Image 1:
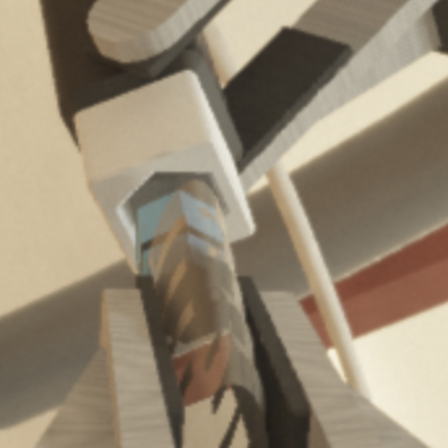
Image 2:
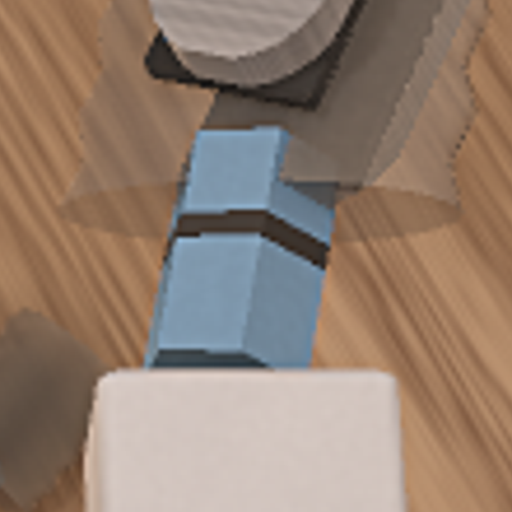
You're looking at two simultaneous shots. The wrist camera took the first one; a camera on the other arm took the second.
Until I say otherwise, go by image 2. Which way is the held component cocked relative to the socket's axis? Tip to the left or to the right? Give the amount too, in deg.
12° left
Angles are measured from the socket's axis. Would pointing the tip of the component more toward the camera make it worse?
Yes
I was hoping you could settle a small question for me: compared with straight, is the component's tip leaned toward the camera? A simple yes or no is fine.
Yes
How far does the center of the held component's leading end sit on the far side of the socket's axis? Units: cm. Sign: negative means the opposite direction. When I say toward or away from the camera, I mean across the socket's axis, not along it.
0.02
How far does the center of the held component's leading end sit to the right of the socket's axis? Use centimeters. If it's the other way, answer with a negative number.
-0.05
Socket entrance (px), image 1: (173, 210)
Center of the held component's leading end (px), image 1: (176, 227)
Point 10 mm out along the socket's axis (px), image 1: (191, 279)
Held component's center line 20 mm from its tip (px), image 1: (196, 347)
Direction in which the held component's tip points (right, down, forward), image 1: [0.02, -0.50, 0.87]
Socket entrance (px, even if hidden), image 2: (233, 413)
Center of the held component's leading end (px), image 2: (222, 380)
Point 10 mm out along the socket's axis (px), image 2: (226, 244)
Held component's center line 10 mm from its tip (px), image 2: (251, 218)
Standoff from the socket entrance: 0.20 cm
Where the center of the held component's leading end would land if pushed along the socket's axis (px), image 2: (223, 415)
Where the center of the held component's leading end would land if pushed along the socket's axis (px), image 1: (172, 214)
